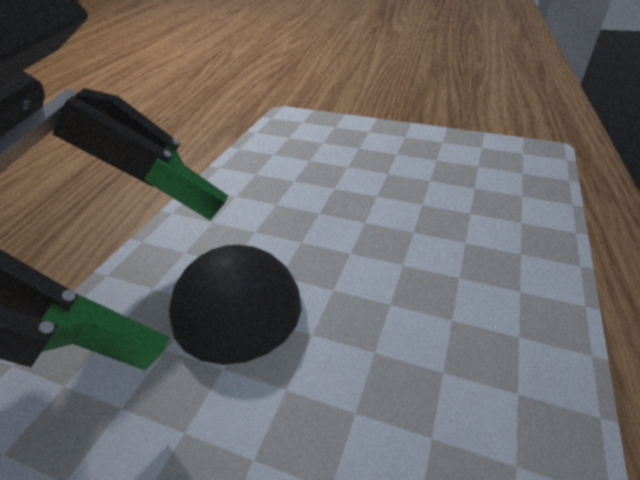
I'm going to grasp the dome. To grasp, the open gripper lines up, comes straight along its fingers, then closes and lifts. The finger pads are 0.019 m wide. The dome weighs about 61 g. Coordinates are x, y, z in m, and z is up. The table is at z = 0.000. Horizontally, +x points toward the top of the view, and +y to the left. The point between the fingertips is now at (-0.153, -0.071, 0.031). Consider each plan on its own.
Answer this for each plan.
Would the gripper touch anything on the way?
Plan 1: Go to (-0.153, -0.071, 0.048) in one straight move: No
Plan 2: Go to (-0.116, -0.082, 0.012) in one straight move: Yes
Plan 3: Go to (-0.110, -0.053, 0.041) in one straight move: No
